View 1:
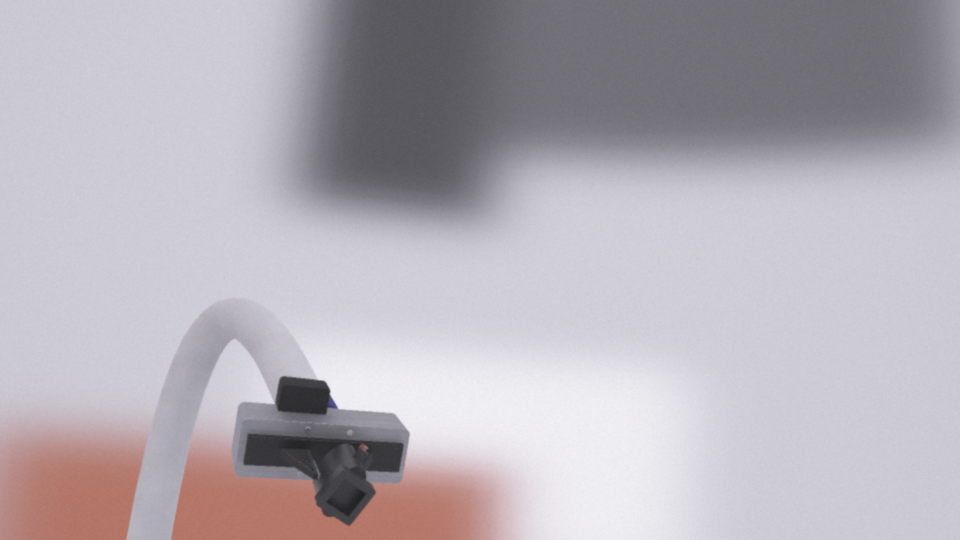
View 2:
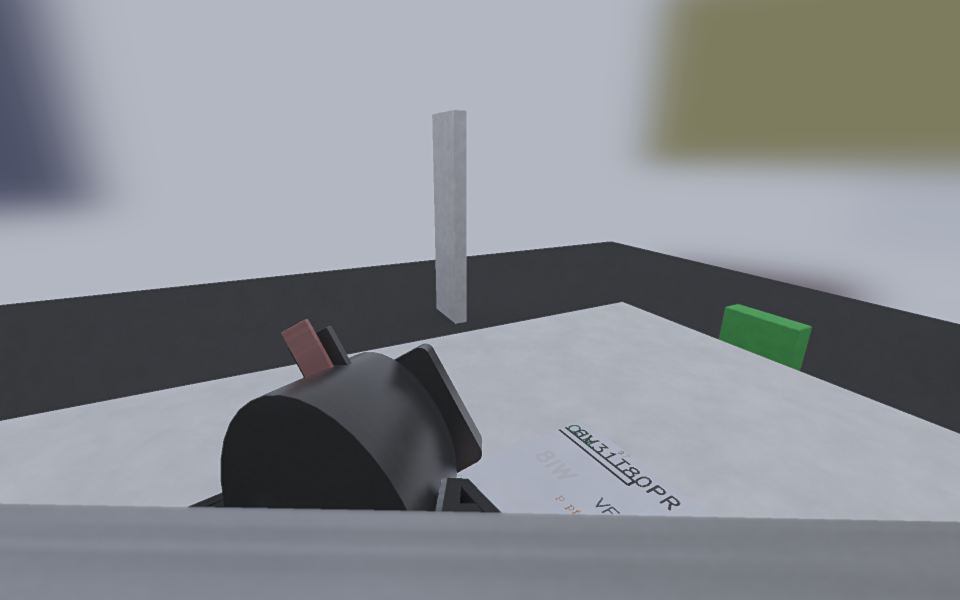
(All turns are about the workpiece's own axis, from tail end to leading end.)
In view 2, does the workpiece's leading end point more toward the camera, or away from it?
Away

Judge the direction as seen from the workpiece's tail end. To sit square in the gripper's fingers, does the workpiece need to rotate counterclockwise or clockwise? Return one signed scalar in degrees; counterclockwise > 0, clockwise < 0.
-30

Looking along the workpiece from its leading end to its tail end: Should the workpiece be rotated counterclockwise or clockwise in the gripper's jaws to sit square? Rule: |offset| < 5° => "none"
Counterclockwise
